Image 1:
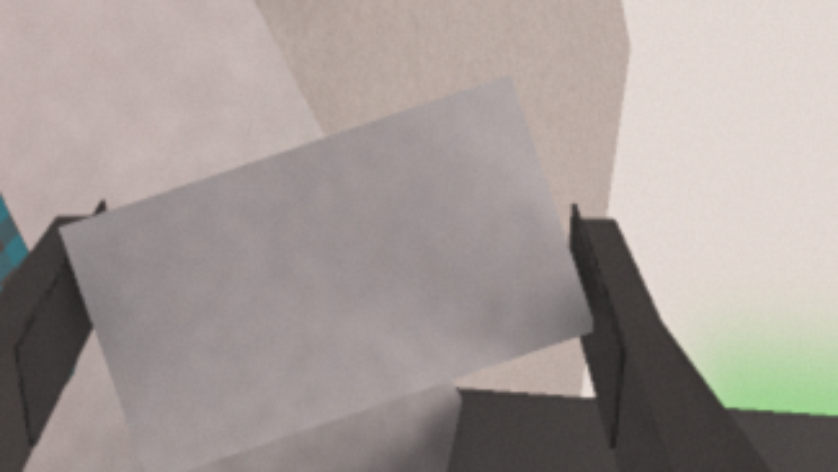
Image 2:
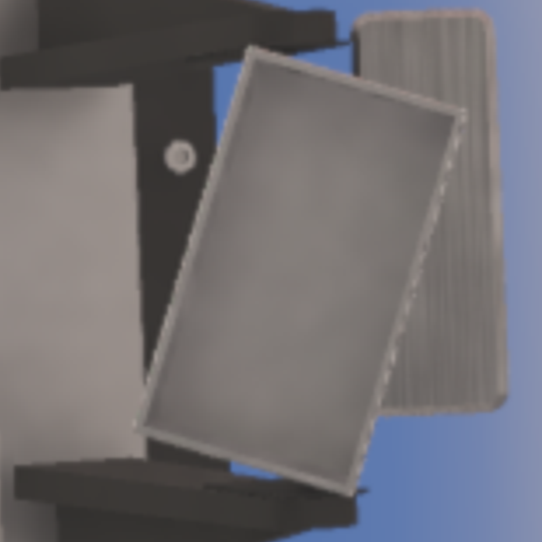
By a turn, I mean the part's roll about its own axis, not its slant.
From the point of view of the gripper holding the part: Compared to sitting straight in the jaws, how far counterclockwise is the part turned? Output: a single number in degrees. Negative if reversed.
19
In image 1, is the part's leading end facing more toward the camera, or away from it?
away
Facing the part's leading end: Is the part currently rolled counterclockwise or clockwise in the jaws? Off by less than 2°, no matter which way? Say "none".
clockwise
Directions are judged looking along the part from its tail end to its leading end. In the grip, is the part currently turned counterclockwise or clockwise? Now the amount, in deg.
counterclockwise, 19°
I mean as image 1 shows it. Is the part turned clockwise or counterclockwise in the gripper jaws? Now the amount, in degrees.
counterclockwise, 19°
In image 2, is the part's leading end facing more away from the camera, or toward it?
toward
